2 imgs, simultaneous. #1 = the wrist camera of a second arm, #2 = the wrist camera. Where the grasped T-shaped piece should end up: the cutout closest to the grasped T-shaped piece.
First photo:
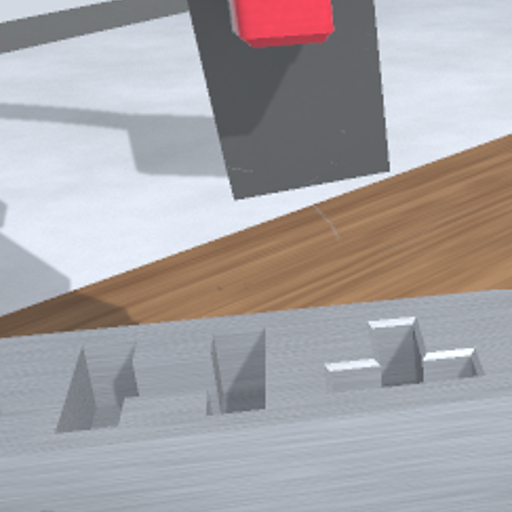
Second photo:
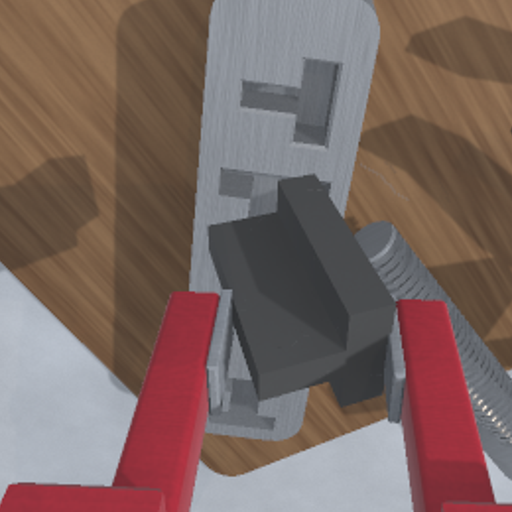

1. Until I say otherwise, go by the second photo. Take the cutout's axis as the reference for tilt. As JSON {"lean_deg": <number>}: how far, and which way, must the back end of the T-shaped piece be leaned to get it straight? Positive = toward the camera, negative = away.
{"lean_deg": 3}
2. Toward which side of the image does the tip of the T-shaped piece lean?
Left
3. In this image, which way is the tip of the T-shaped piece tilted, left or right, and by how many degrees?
Left, 22 degrees
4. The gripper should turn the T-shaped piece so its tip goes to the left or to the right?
So the tip goes to the right.
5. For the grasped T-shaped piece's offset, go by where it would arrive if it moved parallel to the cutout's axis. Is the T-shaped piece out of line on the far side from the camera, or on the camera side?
On the far side from the camera, 13.5 mm.
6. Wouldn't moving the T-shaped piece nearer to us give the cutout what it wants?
Yes
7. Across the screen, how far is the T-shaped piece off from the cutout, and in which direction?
2.1 mm to the left
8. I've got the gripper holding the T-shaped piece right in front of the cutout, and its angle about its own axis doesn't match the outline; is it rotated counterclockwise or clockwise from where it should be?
It's rotated 7° counterclockwise from where it should be.
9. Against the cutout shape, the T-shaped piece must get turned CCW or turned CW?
CW
